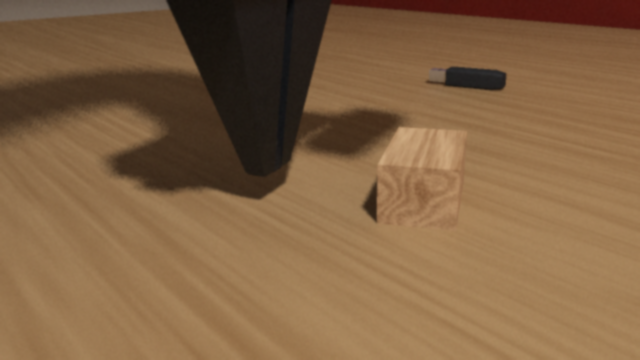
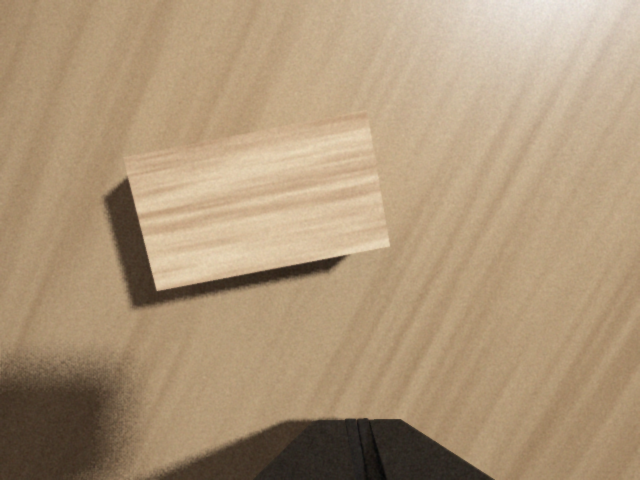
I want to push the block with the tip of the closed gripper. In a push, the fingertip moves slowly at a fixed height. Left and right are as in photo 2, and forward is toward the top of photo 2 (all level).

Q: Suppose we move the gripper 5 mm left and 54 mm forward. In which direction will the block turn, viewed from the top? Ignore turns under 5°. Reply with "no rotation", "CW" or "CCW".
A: CCW
